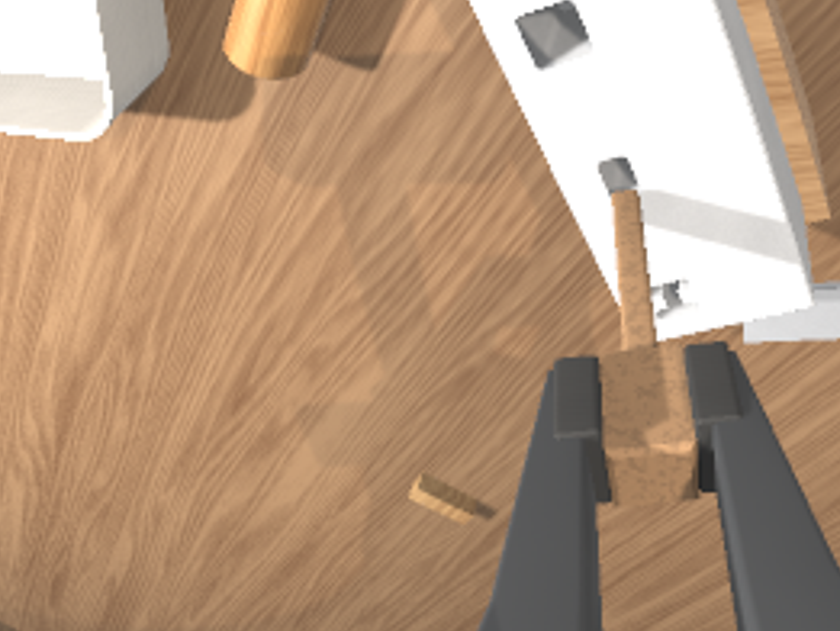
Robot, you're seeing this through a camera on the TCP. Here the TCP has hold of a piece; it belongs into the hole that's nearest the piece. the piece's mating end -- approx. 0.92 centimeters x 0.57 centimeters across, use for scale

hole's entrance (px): (619, 179)
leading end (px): (627, 209)
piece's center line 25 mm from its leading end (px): (634, 282)
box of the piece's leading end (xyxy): [611, 189, 642, 229]
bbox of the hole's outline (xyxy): [594, 154, 643, 203]
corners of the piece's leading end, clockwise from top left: (611, 192), (638, 189), (642, 226), (615, 229)
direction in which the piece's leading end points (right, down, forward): [-0.06, -0.61, 0.79]
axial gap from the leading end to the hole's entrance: 3 mm
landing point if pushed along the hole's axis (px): (628, 200)
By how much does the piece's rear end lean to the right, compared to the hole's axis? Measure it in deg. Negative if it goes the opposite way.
+7
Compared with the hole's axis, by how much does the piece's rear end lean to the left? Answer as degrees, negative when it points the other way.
-7
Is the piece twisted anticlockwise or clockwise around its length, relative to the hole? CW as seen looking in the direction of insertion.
clockwise
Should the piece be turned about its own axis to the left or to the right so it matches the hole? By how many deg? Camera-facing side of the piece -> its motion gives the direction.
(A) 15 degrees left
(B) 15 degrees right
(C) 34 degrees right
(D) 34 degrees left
A
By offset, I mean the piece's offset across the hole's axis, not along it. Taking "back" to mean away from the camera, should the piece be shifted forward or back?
forward
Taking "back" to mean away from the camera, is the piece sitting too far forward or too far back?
too far back
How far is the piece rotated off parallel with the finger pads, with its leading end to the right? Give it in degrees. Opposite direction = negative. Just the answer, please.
0
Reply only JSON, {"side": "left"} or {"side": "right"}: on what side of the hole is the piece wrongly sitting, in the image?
{"side": "right"}
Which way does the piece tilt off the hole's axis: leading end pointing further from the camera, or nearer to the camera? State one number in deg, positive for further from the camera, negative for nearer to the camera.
+4
